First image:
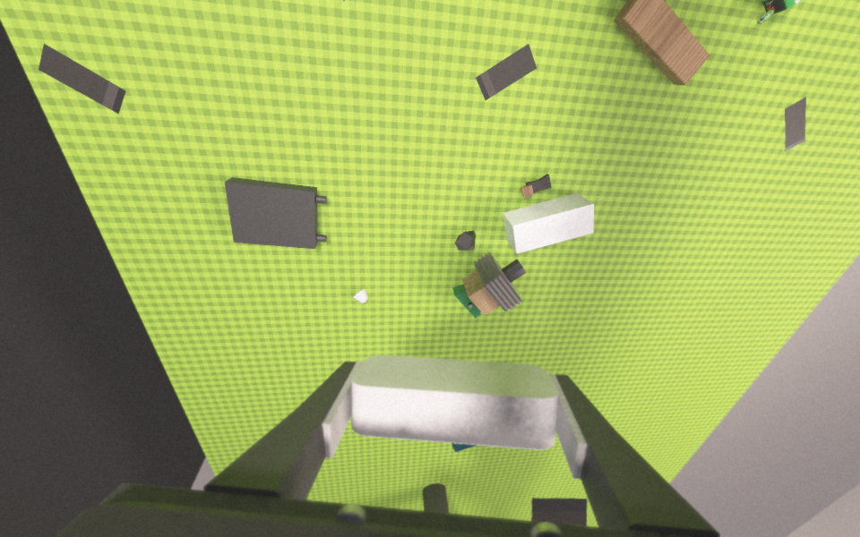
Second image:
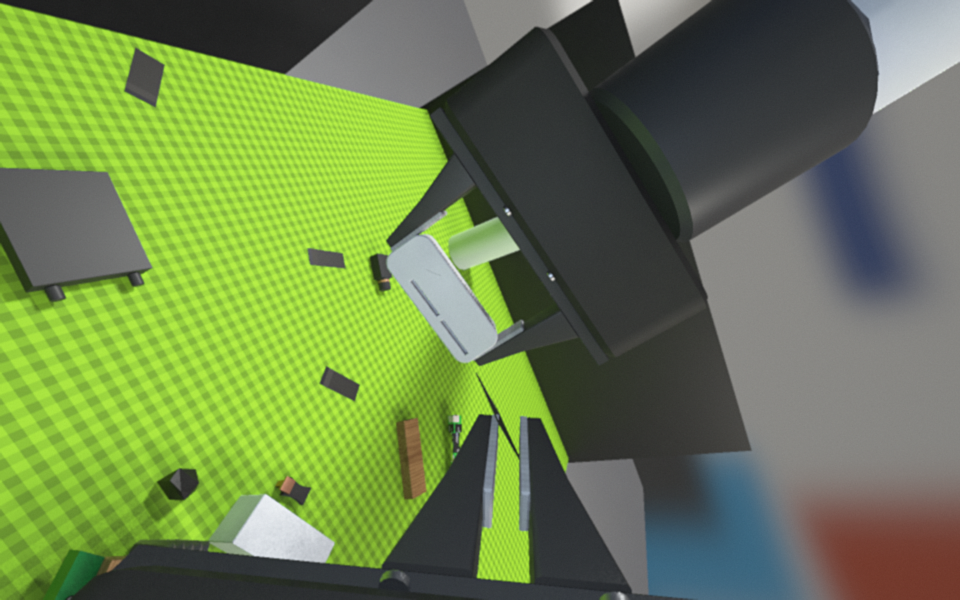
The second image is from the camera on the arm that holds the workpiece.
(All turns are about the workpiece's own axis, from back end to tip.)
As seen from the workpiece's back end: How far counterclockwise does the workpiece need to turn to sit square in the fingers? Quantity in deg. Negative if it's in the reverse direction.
-30.5
